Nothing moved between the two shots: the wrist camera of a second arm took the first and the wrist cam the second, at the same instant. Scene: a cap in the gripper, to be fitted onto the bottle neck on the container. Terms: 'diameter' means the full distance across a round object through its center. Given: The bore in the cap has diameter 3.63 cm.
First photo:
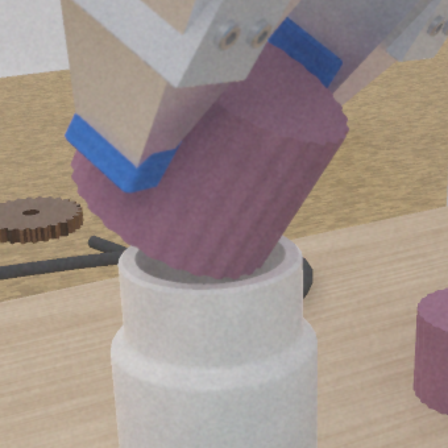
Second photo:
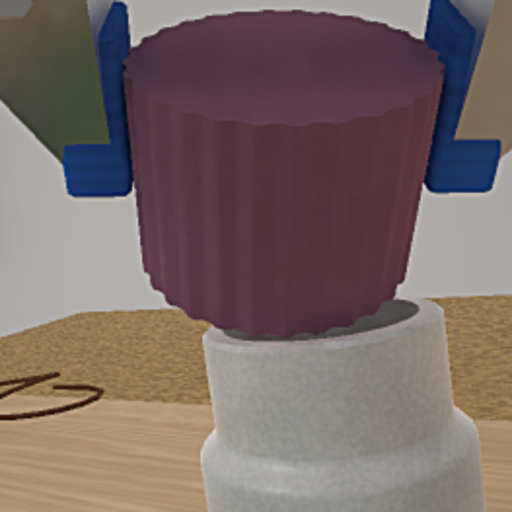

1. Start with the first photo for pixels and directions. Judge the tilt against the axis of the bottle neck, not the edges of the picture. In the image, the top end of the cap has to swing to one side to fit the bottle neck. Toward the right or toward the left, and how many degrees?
Toward the left, 29°
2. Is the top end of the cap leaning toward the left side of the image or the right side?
Right side
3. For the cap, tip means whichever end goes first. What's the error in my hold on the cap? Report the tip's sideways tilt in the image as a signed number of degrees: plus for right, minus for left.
-29°
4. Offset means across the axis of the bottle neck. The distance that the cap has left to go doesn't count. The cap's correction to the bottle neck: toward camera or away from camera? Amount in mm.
Away from camera, 1.6 mm.
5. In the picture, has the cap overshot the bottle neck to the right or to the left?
It has overshot to the left.
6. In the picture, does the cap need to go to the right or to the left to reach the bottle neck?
It needs to go to the right.
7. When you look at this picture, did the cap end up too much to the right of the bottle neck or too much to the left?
left
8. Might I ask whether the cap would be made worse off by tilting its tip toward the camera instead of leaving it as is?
No
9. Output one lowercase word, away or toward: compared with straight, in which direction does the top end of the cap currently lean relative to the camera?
toward
